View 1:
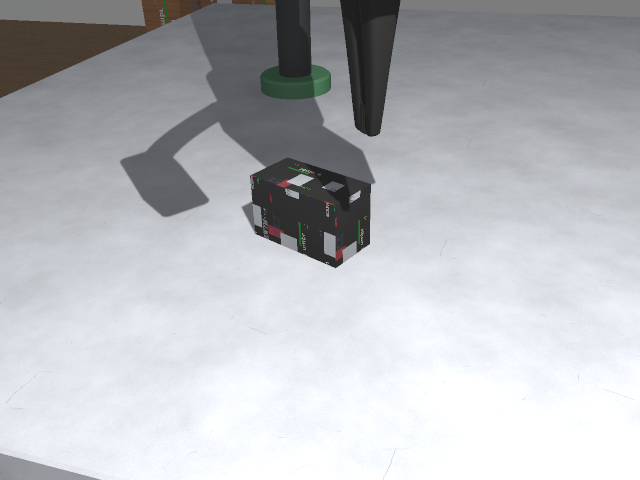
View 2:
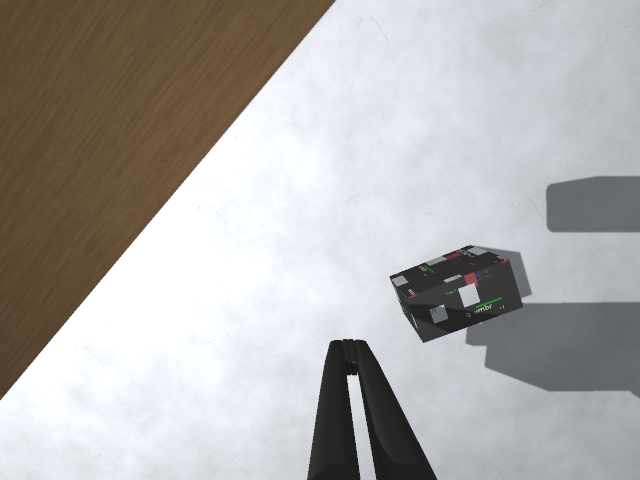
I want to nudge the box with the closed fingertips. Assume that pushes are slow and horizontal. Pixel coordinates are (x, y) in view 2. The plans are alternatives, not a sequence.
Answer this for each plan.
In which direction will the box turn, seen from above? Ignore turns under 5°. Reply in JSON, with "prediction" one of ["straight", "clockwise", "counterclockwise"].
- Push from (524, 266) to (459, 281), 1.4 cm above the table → {"prediction": "straight"}
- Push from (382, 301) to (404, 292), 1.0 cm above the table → {"prediction": "straight"}
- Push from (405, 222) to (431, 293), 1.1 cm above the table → {"prediction": "counterclockwise"}
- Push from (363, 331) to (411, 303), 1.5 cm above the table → {"prediction": "straight"}
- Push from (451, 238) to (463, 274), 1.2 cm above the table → {"prediction": "clockwise"}
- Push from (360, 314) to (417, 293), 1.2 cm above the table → {"prediction": "straight"}
